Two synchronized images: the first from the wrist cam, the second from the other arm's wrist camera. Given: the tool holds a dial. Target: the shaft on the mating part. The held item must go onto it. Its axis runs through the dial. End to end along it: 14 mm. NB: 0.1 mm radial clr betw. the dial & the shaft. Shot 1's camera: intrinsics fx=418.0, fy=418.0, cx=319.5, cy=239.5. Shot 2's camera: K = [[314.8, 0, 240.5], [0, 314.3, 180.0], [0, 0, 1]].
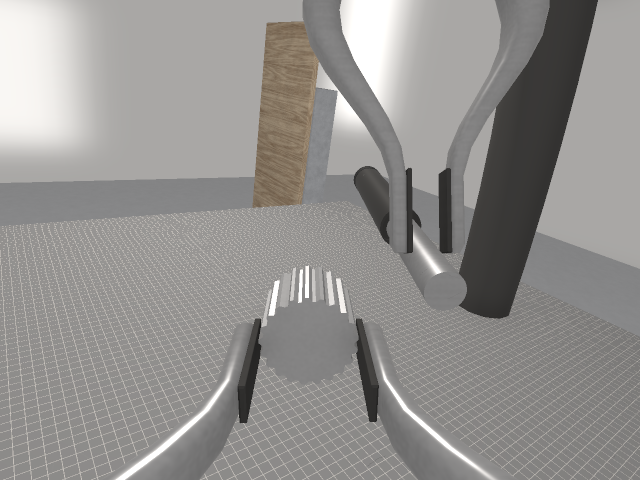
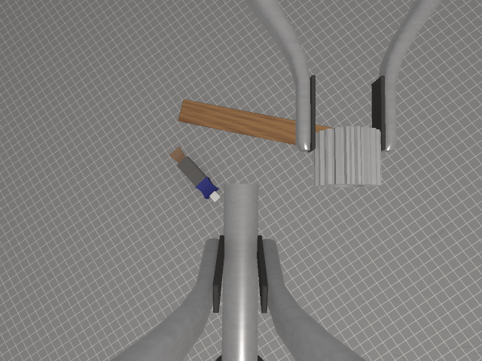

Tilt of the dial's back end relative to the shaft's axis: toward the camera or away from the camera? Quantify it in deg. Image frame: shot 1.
0°
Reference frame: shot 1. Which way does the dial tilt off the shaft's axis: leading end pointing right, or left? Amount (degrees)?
0°
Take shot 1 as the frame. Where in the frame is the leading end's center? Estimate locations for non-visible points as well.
(308, 304)
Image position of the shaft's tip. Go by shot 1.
(445, 291)
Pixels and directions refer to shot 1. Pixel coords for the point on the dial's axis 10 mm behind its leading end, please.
(308, 331)
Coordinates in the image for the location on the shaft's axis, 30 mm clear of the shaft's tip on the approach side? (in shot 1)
(513, 389)
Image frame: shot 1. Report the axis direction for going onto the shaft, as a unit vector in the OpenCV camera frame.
[-0.02, -0.32, 0.95]
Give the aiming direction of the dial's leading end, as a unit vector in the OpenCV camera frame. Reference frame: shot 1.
[-0.02, -0.32, 0.95]
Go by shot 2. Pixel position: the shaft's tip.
(241, 184)
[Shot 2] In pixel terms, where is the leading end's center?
(346, 186)
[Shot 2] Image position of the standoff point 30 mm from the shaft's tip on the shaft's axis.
(242, 70)
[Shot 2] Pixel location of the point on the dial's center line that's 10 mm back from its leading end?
(345, 148)
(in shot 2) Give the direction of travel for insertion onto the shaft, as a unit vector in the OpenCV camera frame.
[-0.01, 1.00, -0.08]
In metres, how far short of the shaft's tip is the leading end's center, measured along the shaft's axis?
0.000 m
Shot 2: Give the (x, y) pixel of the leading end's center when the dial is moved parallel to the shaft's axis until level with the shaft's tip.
(346, 186)
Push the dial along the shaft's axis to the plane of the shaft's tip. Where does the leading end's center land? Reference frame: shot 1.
(308, 304)
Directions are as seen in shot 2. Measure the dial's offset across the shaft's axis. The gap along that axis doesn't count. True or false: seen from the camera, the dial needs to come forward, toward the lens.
True
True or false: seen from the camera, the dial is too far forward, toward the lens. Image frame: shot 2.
False
